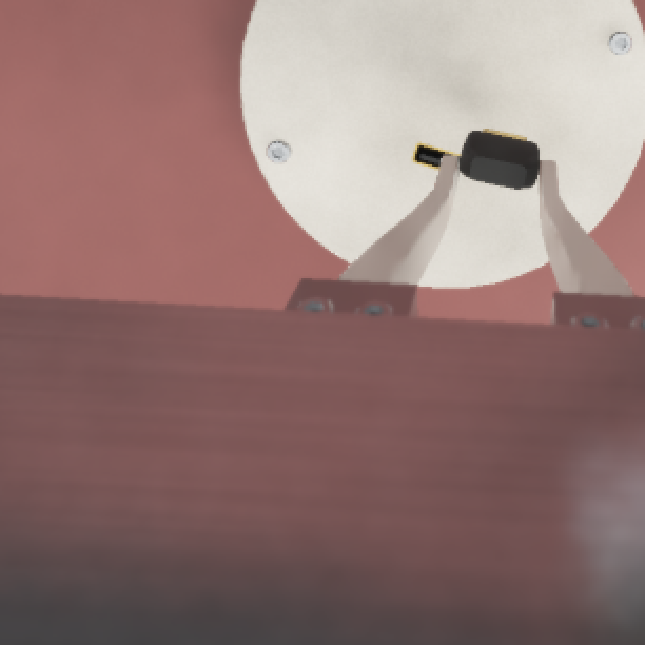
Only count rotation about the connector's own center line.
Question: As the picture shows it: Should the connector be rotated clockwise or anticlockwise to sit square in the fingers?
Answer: Anticlockwise

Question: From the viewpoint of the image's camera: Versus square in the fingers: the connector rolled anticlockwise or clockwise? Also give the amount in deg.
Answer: 9° clockwise

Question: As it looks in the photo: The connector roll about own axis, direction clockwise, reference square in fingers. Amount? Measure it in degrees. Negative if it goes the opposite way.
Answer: +9
